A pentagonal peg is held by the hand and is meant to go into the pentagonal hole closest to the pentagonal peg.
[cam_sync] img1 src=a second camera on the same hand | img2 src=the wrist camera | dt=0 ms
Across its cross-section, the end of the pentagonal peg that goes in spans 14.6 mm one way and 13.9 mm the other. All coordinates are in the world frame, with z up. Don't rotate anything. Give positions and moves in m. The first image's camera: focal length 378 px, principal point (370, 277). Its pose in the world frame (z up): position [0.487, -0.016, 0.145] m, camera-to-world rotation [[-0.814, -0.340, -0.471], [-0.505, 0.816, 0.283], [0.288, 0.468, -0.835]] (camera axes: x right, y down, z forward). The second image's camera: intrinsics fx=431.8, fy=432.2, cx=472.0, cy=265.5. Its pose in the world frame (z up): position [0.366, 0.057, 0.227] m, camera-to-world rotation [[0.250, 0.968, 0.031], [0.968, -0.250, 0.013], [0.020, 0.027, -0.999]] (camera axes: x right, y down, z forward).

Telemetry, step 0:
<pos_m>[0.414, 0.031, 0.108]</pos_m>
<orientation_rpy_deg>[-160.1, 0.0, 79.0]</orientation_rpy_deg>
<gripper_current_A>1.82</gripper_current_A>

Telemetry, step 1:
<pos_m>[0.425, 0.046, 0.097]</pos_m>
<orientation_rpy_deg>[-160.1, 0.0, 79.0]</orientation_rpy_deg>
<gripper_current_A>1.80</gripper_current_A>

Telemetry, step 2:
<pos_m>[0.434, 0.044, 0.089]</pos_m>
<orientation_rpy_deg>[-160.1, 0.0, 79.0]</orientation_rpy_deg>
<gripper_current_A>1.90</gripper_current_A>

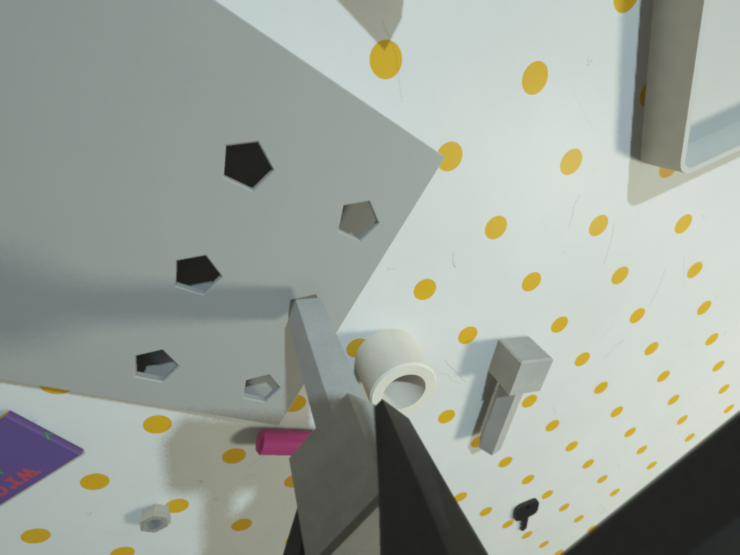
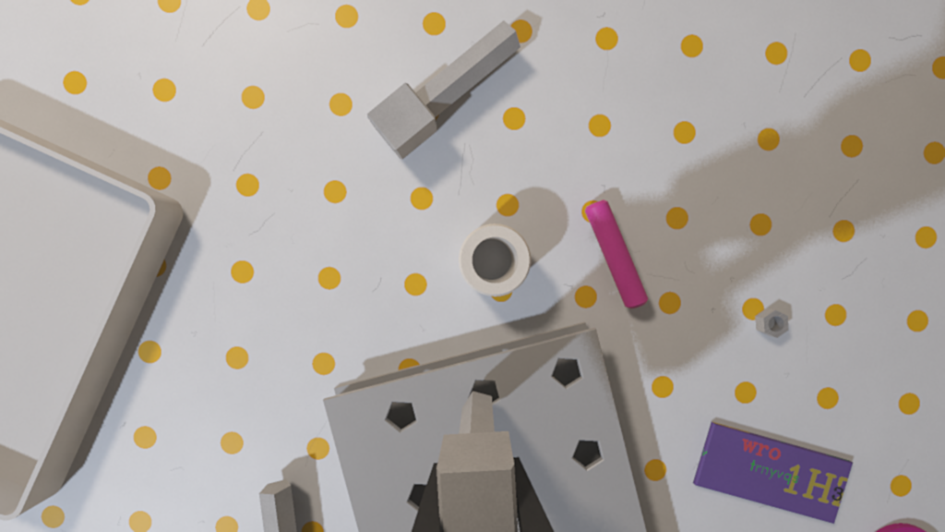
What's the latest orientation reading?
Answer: [-160.1, 0.0, 79.0]
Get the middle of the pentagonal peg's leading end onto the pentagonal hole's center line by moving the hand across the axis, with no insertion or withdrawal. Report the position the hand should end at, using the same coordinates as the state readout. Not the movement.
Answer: [0.432, 0.048, 0.089]
